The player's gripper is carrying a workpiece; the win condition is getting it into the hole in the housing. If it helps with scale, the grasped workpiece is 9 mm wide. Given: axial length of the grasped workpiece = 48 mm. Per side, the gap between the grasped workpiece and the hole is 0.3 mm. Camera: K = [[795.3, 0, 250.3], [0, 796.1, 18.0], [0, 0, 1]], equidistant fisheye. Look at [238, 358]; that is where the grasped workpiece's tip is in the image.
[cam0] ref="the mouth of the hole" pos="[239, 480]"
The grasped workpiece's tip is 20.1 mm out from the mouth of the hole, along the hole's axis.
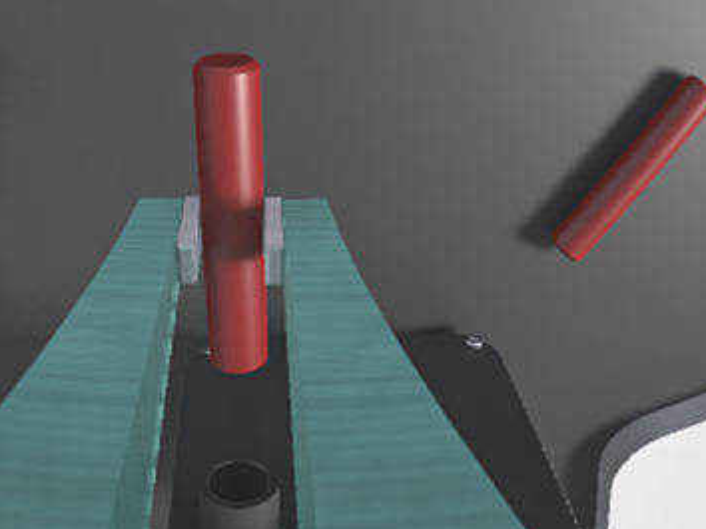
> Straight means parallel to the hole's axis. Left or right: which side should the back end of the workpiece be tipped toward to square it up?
Right
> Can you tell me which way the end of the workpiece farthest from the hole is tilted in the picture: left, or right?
Left
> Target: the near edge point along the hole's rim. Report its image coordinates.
[239, 500]
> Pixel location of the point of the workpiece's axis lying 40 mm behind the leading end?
[228, 119]
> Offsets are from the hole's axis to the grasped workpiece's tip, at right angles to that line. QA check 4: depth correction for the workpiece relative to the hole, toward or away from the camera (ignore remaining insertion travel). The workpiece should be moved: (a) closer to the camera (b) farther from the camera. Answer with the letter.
a
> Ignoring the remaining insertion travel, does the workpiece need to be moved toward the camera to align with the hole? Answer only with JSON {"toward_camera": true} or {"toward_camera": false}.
{"toward_camera": true}
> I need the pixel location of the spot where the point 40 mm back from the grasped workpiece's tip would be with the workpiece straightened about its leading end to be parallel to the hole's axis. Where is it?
[236, 118]
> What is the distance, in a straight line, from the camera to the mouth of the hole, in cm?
13.5 cm
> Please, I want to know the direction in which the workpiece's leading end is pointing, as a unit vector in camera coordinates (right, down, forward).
[0.03, 0.97, 0.22]
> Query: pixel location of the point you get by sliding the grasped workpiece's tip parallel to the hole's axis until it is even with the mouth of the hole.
[239, 450]
